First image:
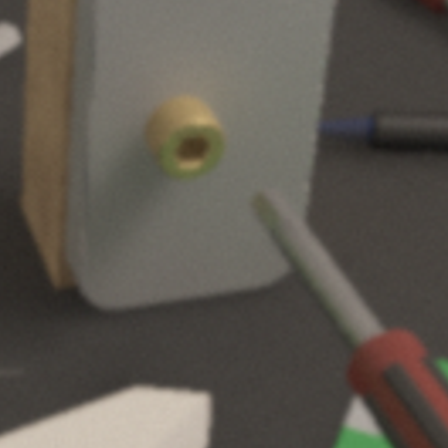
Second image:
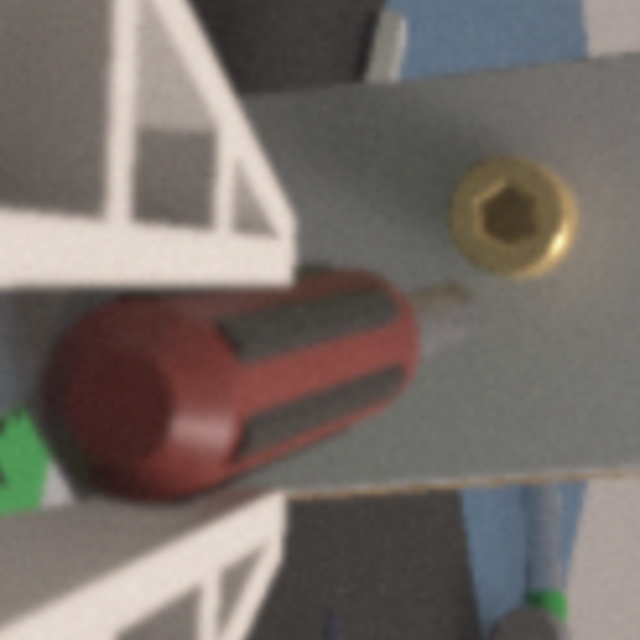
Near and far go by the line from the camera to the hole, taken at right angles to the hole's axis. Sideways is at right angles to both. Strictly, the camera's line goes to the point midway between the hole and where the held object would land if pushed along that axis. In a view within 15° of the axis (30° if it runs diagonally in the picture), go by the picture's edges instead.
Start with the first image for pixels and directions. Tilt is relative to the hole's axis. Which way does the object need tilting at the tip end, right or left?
Right
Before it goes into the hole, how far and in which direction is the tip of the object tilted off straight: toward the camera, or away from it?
3° toward the camera
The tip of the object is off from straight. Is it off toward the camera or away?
toward
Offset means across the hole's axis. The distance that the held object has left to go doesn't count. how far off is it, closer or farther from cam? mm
farther, 9.7 mm
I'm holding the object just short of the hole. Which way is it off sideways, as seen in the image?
Right.
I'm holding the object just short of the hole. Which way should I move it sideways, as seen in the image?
Left.
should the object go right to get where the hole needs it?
no
